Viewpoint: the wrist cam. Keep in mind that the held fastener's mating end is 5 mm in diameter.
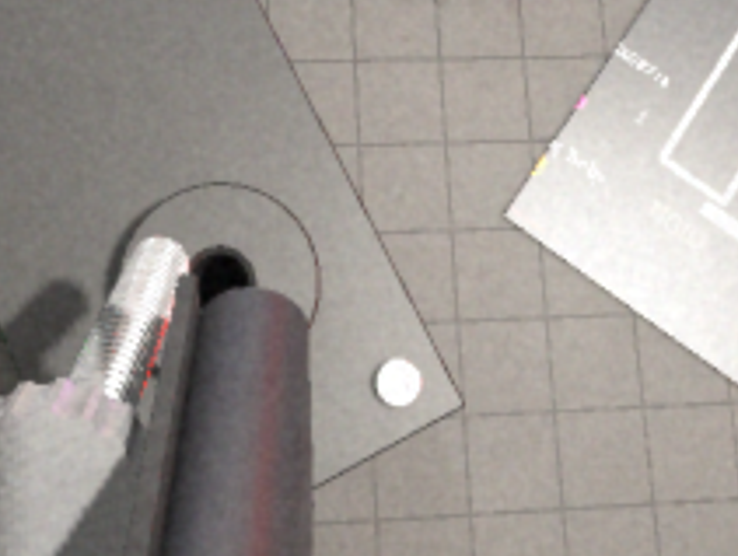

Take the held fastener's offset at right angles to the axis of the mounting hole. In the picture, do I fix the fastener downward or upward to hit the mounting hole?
Fix it upward in the picture.
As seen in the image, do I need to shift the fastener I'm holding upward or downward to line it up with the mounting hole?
upward
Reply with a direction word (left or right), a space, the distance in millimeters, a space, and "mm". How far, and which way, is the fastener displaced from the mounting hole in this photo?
left 4.6 mm
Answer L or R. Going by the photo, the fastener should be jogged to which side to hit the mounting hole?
R
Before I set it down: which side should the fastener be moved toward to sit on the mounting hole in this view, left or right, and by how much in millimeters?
Right, 4.6 millimeters
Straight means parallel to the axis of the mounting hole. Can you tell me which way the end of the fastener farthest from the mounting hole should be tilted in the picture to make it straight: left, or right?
Right
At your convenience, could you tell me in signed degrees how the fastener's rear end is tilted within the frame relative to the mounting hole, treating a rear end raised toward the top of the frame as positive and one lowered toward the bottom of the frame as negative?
-26.4°
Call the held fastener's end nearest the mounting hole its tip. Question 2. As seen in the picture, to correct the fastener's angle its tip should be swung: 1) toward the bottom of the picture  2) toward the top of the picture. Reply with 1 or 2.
1
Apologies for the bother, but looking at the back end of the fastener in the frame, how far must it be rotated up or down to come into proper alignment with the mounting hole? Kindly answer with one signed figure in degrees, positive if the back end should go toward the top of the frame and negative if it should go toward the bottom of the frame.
+26.4°
